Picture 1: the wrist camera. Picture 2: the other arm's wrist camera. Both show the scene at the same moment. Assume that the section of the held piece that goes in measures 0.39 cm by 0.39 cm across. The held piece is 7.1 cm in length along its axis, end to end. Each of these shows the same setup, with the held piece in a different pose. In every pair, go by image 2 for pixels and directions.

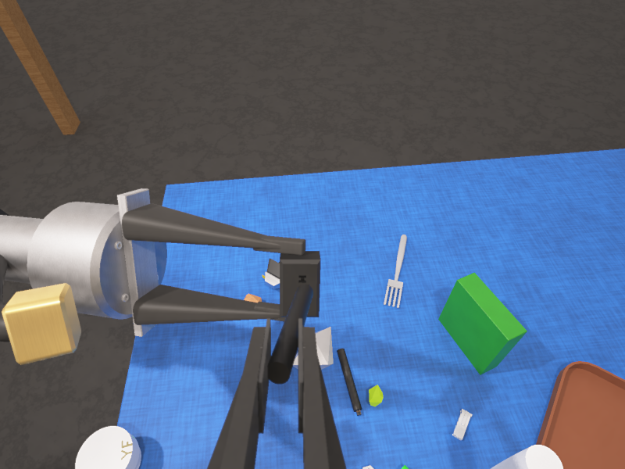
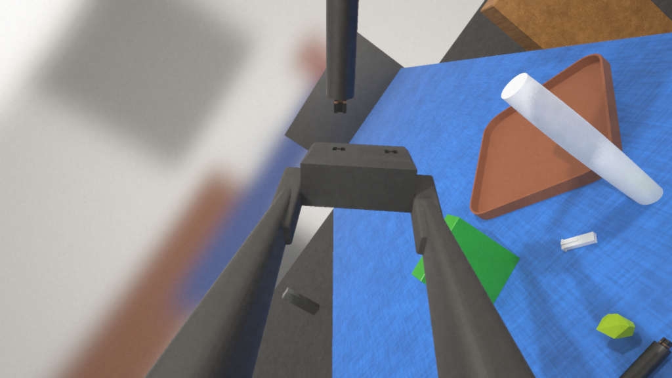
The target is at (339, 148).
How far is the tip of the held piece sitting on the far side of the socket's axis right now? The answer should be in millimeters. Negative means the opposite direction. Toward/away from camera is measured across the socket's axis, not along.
+2

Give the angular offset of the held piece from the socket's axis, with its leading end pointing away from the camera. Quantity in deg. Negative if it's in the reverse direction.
+9
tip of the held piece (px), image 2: (339, 111)
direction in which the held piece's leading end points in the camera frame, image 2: [-0.02, 0.86, 0.51]

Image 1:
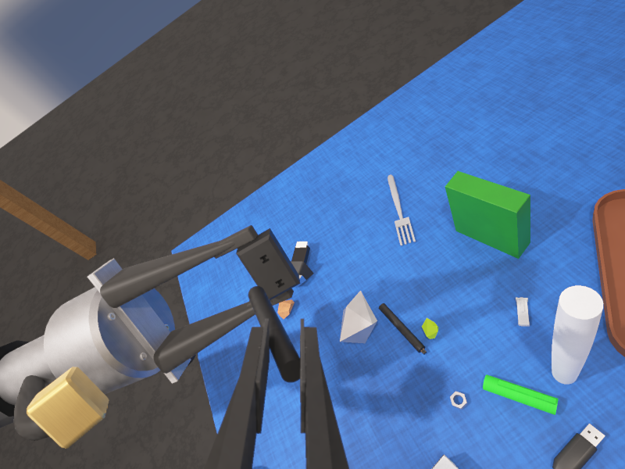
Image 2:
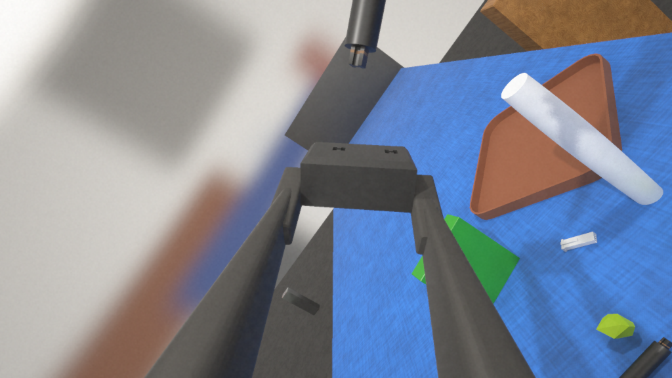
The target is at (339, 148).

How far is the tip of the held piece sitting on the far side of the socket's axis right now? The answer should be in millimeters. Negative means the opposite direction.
-8

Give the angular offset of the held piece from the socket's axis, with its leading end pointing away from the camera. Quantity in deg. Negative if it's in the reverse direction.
-11
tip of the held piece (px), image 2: (356, 66)
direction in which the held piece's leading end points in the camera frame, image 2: [-0.18, 0.97, 0.19]

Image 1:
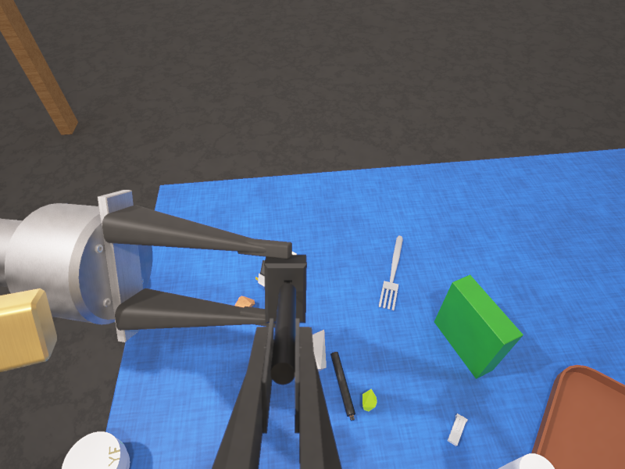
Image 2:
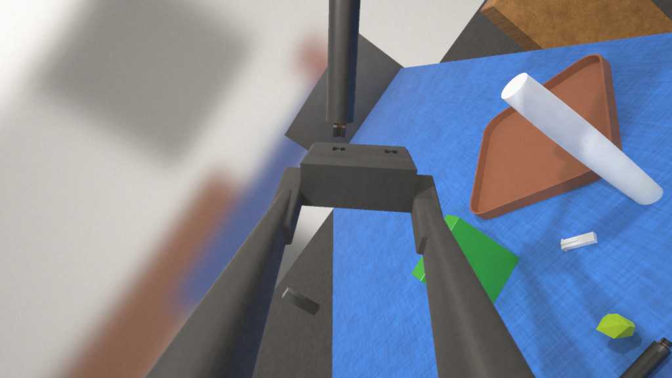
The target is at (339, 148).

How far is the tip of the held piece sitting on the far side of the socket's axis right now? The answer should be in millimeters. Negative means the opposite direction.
0

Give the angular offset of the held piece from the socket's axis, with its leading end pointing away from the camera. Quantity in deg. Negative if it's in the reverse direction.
0
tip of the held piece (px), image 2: (339, 136)
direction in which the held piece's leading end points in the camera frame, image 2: [-0.03, 0.93, 0.37]

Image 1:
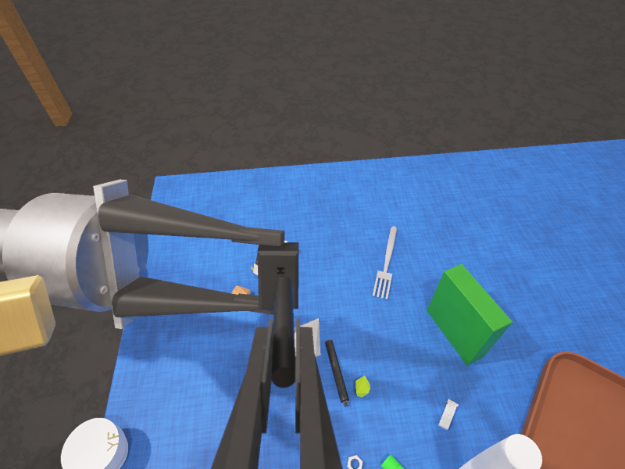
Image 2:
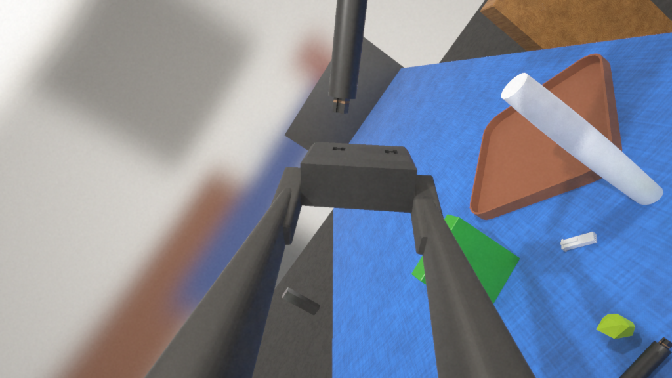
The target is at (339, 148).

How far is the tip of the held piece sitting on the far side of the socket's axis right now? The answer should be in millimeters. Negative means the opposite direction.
+2

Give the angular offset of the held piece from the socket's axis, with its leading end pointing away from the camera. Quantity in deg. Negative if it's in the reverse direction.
-1
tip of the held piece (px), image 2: (340, 112)
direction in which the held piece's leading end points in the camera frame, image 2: [-0.10, 0.93, 0.35]

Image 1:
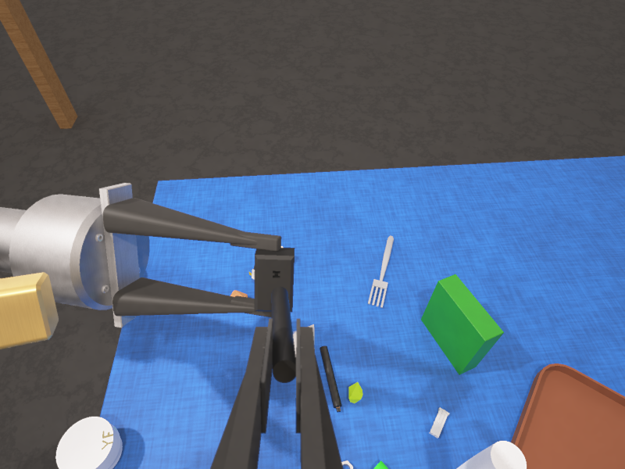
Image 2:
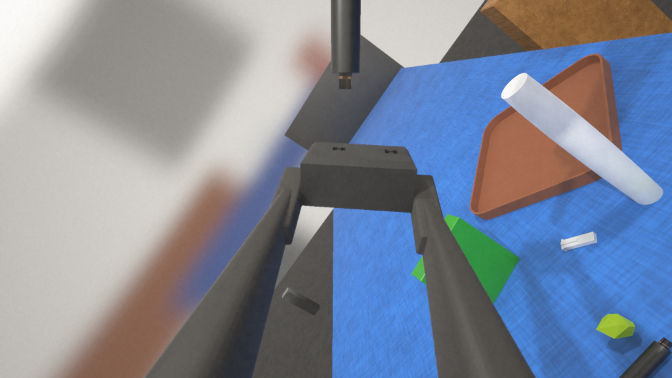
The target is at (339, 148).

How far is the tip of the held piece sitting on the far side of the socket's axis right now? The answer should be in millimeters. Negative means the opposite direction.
+2

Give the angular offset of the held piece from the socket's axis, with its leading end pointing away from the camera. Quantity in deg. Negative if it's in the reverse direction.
-4
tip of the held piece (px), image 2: (345, 89)
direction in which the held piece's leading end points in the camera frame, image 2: [0.00, 0.95, 0.30]

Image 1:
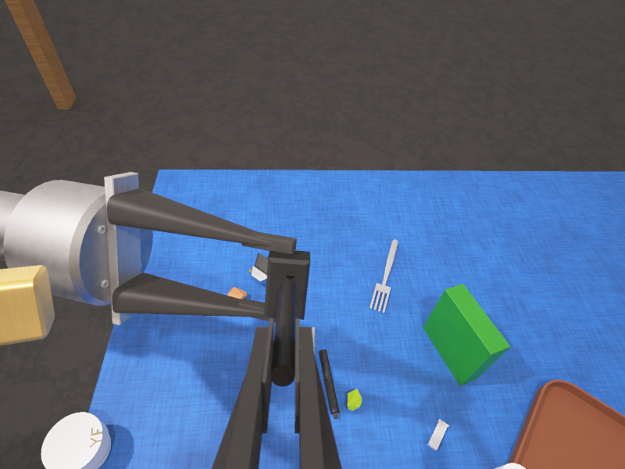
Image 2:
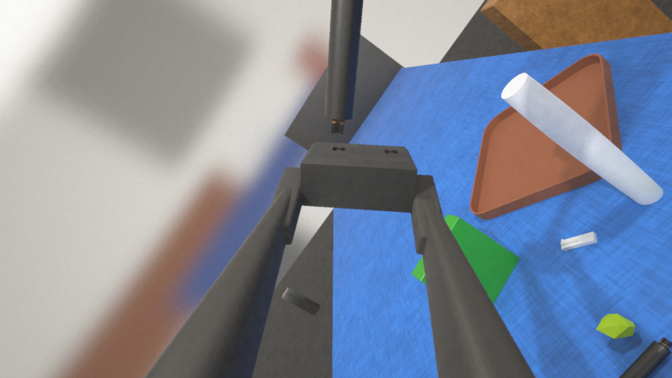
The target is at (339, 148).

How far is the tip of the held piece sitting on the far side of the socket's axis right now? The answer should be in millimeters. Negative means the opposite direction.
-1

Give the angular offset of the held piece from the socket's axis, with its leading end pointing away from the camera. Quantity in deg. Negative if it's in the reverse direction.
0
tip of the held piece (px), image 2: (337, 132)
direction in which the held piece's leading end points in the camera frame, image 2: [-0.07, 0.92, 0.37]
